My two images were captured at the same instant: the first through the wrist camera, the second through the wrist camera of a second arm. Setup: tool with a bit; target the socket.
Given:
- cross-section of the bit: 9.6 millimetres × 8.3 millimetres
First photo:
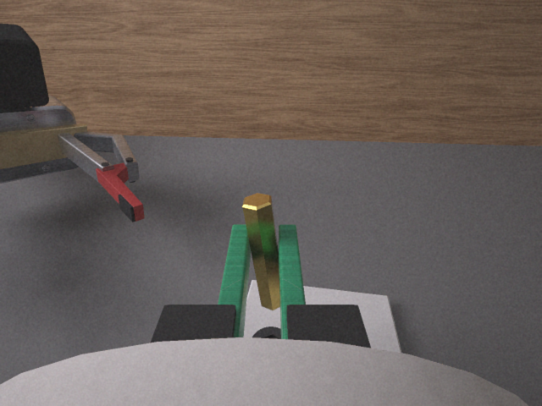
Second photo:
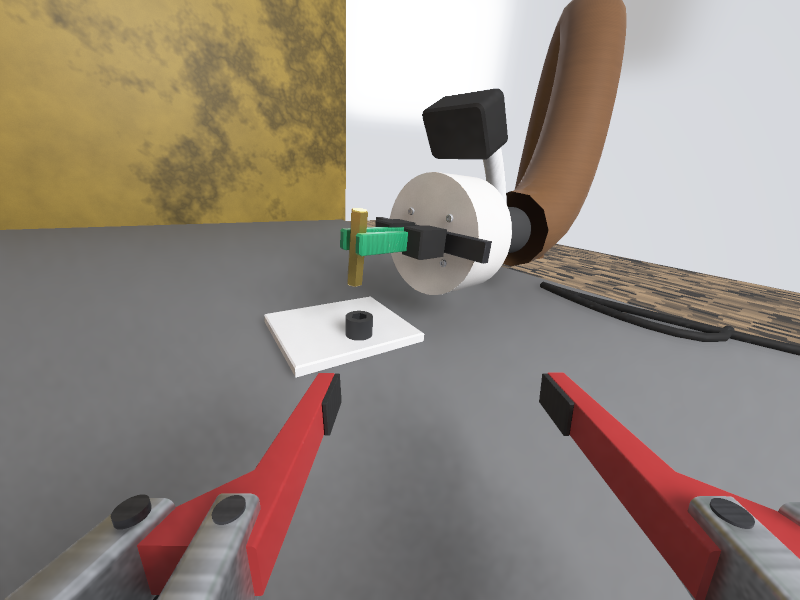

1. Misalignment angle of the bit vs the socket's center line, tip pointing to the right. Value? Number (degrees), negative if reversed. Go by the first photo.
6.7

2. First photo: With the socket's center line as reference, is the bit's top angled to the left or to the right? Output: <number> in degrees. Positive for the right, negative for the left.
-6.7

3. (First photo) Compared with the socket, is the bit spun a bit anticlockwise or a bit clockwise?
anticlockwise

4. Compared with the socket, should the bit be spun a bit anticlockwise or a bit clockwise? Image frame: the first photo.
clockwise

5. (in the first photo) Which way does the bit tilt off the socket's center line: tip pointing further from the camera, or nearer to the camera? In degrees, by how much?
0.8 degrees nearer

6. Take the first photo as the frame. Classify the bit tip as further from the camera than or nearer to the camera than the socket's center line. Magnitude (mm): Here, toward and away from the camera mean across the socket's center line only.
3.6 mm further

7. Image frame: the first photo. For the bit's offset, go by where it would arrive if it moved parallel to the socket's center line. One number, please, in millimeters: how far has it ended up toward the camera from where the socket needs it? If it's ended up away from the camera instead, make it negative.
-3.6 mm

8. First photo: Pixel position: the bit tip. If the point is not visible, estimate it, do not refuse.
(272, 301)

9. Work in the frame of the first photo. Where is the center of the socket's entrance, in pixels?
(271, 345)

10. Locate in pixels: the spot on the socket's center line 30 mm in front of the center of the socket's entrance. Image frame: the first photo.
(271, 293)

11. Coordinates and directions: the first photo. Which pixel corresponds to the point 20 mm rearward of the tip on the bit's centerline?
(266, 259)

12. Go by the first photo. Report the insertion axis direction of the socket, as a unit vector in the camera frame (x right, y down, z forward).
[0.00, 0.85, 0.52]

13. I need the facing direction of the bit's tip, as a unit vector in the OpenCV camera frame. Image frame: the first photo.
[0.11, 0.86, 0.50]

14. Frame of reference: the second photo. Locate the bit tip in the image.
(354, 283)

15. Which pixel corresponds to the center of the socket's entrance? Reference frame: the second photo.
(359, 316)

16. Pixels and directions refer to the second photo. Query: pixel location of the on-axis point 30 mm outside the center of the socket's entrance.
(360, 269)

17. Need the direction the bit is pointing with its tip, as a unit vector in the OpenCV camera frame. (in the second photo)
[-0.13, 0.88, 0.46]

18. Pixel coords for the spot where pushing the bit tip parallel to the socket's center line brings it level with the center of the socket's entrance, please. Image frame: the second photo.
(353, 317)

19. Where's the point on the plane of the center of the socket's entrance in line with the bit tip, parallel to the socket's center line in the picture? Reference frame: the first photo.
(272, 337)
